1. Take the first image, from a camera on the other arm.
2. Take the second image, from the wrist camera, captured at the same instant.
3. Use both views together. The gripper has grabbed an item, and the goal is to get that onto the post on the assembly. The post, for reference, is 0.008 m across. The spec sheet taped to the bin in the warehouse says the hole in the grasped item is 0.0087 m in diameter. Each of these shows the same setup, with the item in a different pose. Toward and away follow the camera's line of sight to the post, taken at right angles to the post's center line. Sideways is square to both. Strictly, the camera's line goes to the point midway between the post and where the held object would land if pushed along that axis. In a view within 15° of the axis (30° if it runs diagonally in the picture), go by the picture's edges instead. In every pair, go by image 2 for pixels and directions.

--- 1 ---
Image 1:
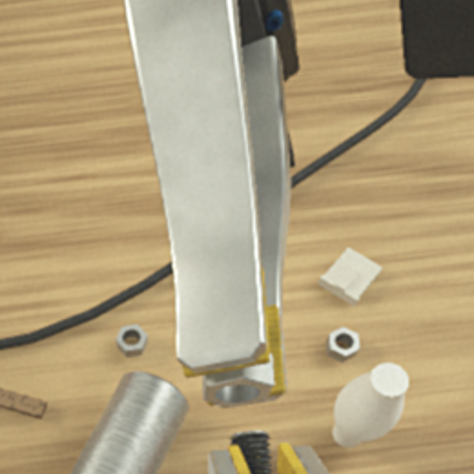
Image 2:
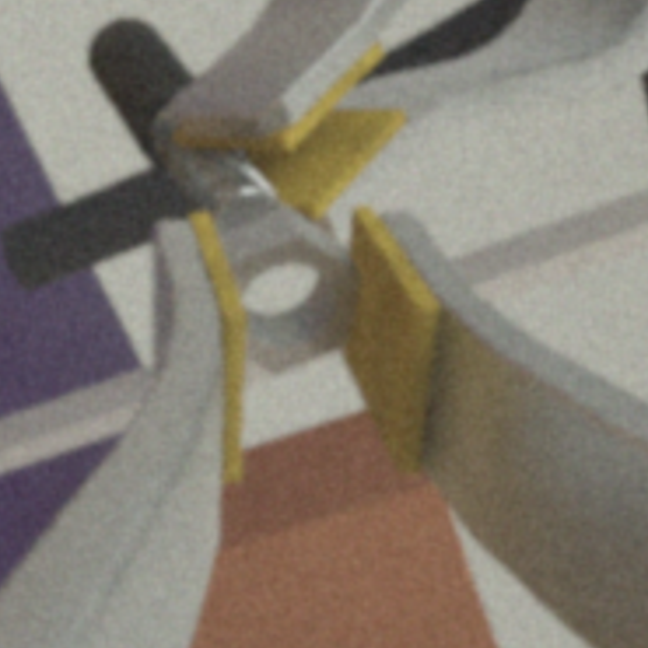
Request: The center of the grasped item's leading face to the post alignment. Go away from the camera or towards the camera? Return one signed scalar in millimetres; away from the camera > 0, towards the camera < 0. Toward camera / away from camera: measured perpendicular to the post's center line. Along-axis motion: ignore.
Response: -1.3

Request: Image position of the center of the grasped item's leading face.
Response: [272, 274]

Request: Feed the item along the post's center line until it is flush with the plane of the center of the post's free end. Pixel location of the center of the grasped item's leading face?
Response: [247, 238]

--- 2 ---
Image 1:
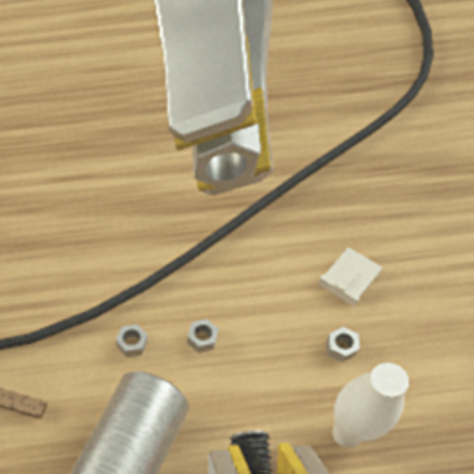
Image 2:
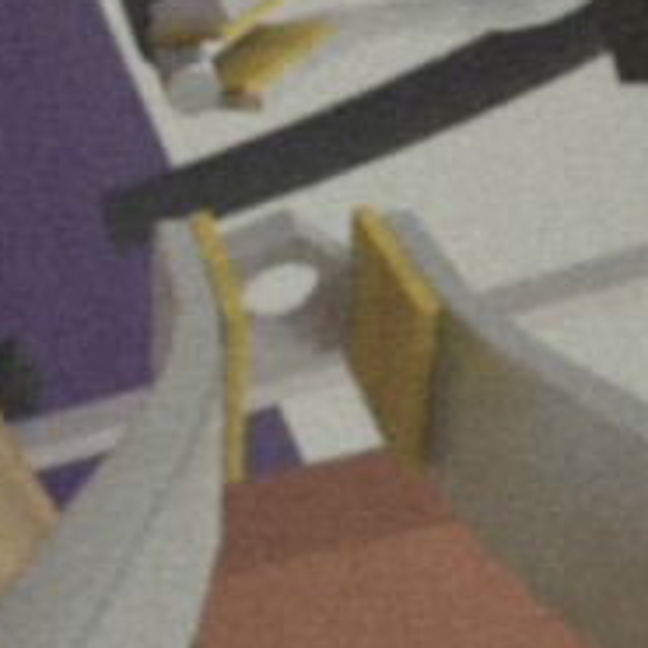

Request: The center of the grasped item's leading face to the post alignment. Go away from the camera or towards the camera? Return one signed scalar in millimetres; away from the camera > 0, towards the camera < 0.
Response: 0.0

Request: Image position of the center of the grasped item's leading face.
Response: [272, 274]

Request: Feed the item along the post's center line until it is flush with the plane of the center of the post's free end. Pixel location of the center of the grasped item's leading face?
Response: [192, 92]

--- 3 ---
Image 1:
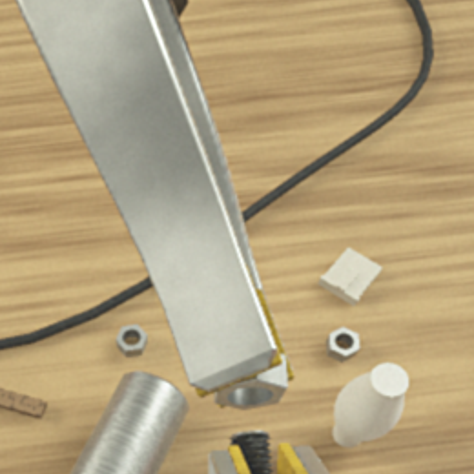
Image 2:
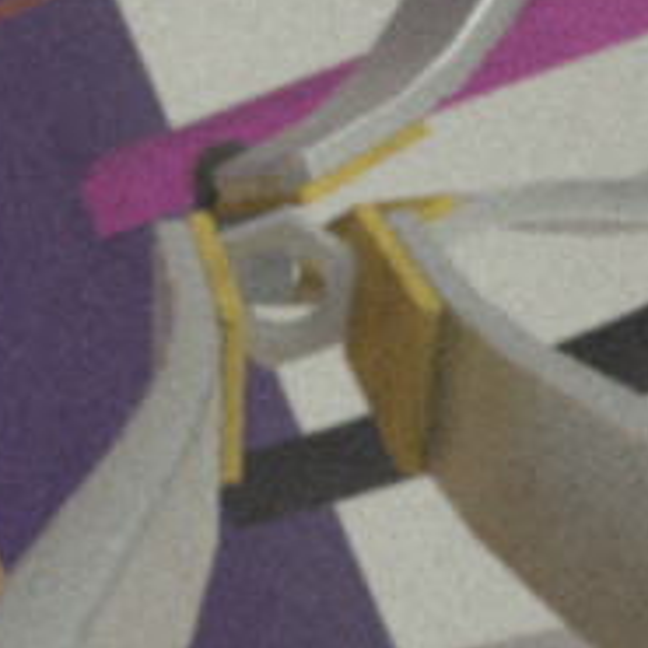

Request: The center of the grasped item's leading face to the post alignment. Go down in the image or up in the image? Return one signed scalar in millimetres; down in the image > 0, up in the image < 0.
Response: 1.1

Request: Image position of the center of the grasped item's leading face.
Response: [280, 278]

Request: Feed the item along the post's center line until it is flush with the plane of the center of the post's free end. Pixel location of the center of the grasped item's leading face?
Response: [274, 261]

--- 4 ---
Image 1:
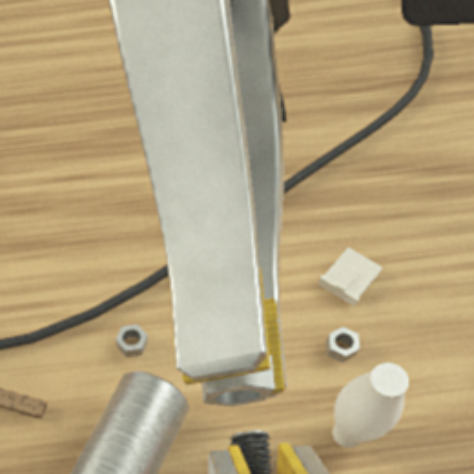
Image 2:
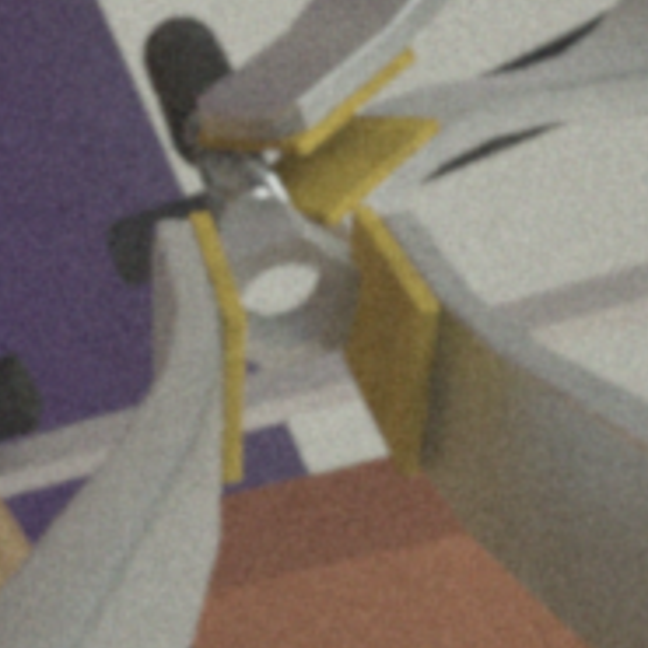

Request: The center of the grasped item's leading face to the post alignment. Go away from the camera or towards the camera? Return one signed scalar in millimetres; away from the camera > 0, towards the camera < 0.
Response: -1.5

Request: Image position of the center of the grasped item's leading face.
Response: [272, 274]

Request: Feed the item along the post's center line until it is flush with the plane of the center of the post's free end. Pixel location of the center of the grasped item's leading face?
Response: [258, 240]

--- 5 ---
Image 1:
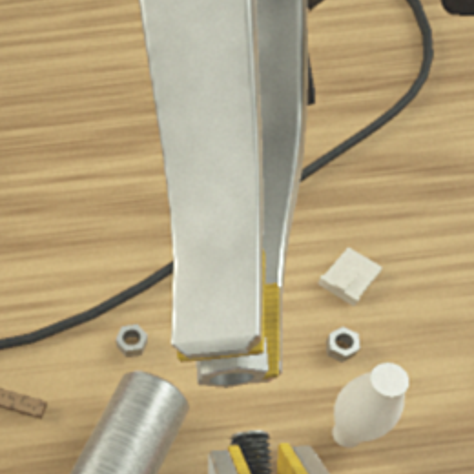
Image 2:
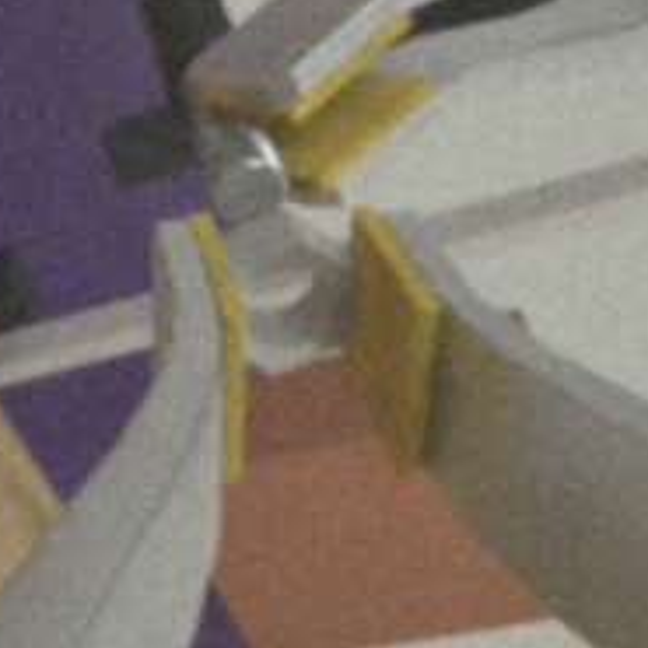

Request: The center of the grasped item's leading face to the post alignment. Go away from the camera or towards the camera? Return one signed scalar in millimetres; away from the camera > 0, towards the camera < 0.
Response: -2.3

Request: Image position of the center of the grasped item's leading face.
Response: [270, 272]

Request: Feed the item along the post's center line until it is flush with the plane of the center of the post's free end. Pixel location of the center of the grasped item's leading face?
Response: [249, 214]

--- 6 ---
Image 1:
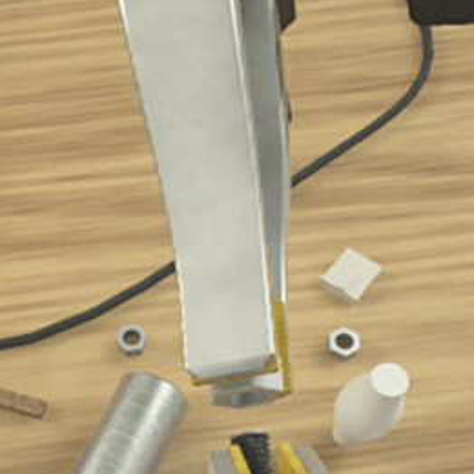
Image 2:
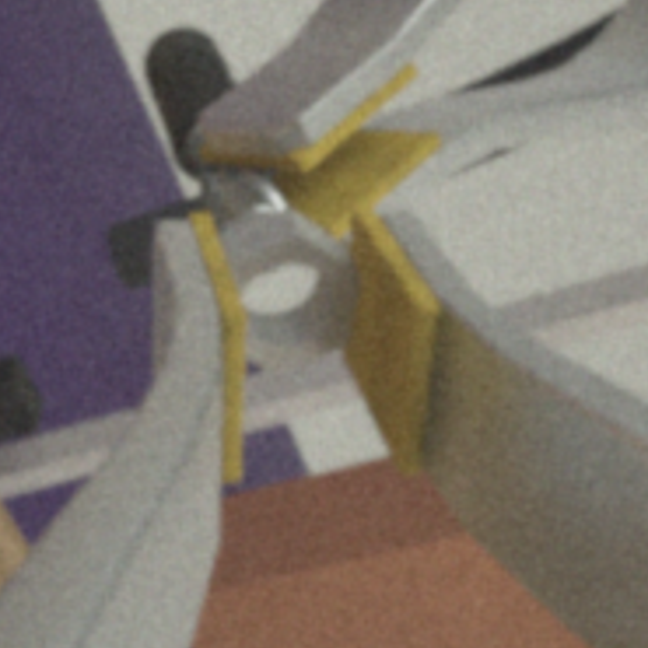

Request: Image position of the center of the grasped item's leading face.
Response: [273, 274]

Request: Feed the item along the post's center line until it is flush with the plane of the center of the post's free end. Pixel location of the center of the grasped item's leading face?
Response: [259, 242]
